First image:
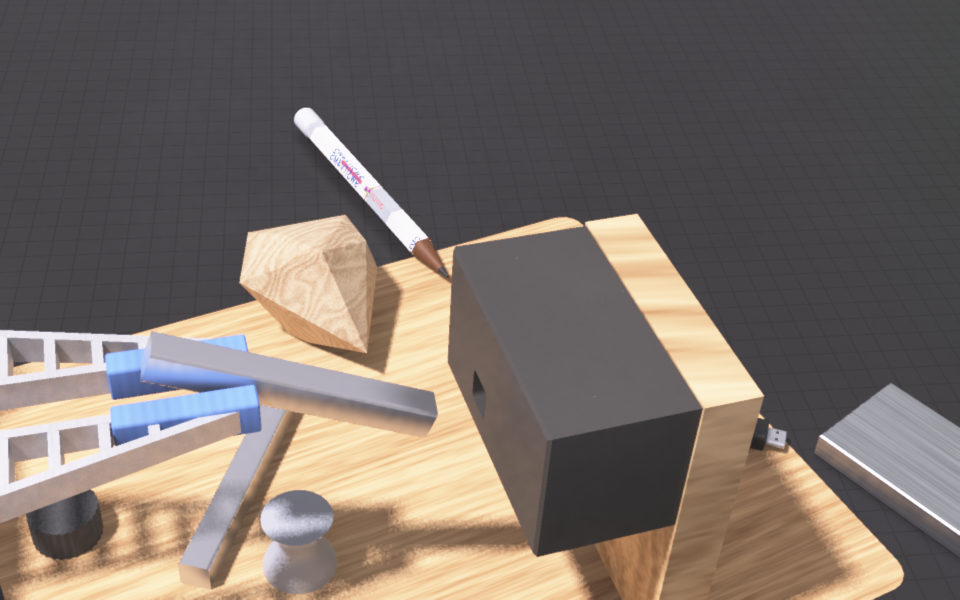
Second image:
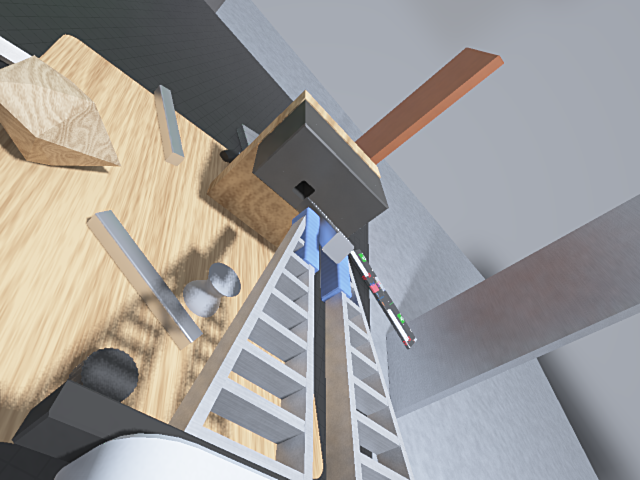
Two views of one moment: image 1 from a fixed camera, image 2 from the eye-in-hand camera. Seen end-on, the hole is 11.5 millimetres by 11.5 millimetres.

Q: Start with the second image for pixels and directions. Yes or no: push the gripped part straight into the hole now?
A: No. Swing the gripped part's tail end 9° to the left and 22° away from the viewer, pivoting on its leading end. Move the gripped part 2.2 mm to the left and 2.9 mm toward the viewer. Then guide it straight in.

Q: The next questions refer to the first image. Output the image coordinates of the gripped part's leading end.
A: (429, 414)

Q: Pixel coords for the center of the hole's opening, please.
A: (479, 394)

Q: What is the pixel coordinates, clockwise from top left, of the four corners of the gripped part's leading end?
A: (433, 390), (438, 415), (424, 439), (420, 414)

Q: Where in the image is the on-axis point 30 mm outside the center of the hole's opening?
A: (380, 414)

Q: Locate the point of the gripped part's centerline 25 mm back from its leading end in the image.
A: (347, 398)

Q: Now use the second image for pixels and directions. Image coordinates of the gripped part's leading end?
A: (307, 208)

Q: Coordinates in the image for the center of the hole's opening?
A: (303, 190)

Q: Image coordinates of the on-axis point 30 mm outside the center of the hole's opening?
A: (303, 216)

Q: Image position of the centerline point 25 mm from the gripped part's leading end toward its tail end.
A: (314, 217)

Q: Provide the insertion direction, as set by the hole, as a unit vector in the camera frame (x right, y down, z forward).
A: [-0.03, -0.62, 0.78]

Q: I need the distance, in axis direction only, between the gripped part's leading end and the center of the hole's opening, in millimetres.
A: 16.5 mm

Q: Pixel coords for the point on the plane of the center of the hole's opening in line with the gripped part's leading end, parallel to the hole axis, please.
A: (307, 194)

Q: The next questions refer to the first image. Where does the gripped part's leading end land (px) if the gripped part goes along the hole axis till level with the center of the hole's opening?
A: (483, 404)

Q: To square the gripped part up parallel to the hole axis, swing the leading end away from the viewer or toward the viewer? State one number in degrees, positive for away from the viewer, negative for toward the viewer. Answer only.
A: -10

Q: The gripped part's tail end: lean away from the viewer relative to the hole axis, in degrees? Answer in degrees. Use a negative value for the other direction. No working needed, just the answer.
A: -10

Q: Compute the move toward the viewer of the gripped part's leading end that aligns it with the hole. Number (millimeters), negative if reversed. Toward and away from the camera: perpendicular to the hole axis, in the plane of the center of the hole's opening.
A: -2.2

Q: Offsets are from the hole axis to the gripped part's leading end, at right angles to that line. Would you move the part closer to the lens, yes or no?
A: No
